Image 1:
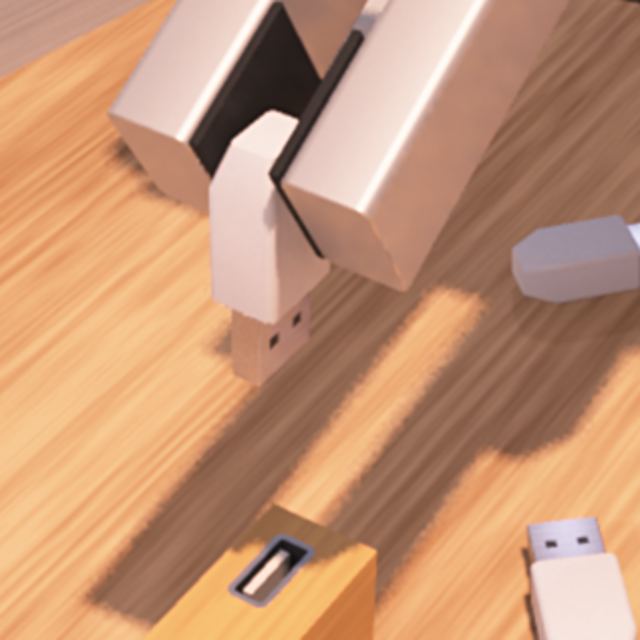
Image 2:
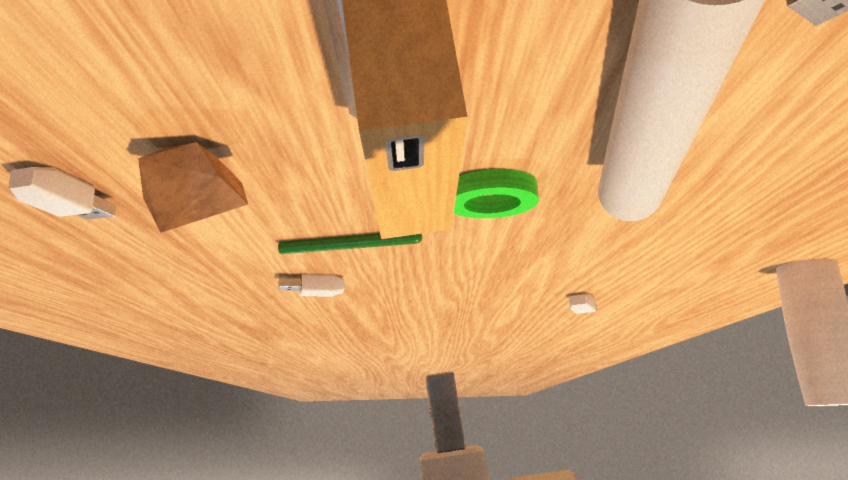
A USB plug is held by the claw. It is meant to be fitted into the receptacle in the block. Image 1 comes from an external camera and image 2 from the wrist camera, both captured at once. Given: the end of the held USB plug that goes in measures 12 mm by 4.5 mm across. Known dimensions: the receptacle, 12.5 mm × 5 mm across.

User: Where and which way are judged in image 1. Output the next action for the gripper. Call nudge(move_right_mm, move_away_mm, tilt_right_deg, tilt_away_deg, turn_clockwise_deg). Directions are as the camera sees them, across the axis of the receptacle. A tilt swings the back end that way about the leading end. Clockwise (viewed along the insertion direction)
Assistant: nudge(0.0, 0.0, 0, 0, 0)
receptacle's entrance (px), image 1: (271, 570)
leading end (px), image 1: (271, 357)
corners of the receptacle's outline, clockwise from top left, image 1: (281, 537), (309, 551), (261, 604), (232, 589)
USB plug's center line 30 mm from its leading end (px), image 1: (271, 171)
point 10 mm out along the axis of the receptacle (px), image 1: (271, 521)
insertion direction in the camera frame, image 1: [-0.05, 0.77, 0.63]
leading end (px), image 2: (438, 375)
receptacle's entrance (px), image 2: (405, 154)
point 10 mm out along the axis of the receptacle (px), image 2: (413, 205)
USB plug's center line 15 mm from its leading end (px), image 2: (452, 469)
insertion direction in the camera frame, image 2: [-0.14, -0.95, 0.26]
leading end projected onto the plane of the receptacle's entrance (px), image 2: (405, 154)
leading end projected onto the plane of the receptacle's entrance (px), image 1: (271, 570)
